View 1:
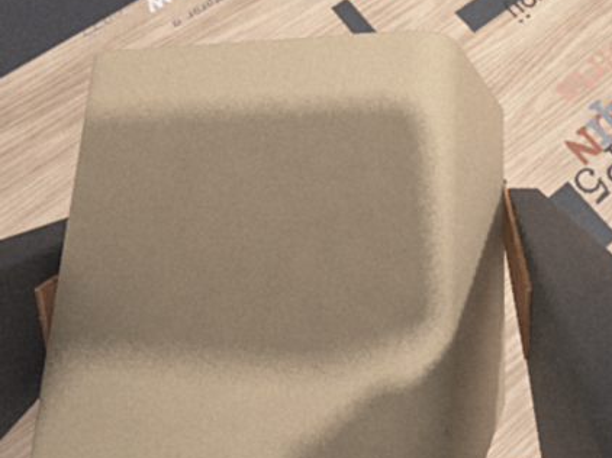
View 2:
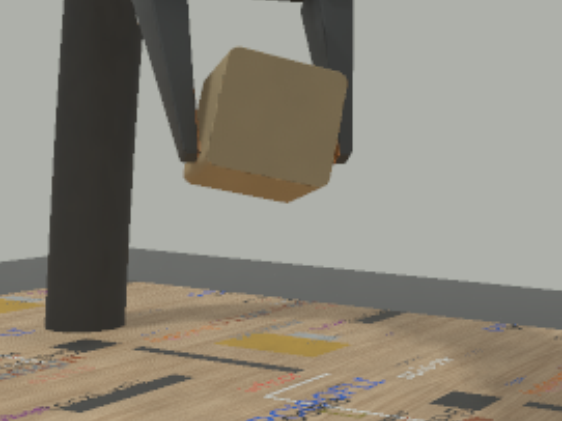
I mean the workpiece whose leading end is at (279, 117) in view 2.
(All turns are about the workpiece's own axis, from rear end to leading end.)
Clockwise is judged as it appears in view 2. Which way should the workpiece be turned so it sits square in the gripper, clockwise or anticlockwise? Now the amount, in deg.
Anticlockwise, 12 deg

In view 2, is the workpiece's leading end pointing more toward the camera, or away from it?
Toward
